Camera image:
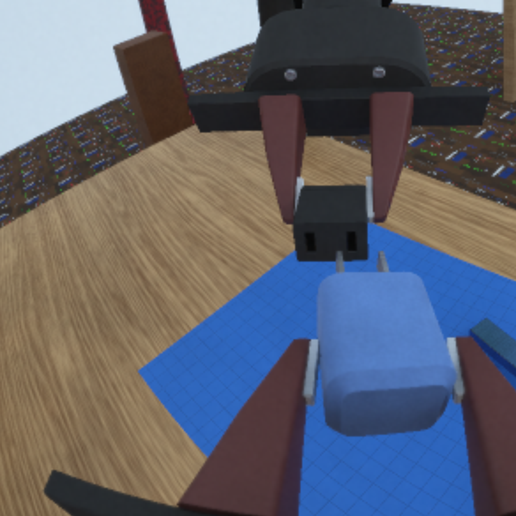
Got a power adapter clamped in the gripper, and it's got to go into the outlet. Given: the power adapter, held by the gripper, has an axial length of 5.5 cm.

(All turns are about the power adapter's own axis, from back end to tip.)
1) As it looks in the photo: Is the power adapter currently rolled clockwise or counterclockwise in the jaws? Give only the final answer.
clockwise

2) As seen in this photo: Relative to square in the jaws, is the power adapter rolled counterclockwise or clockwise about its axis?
clockwise

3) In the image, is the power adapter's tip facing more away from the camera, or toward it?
away

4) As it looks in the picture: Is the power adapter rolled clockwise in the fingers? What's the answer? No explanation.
yes
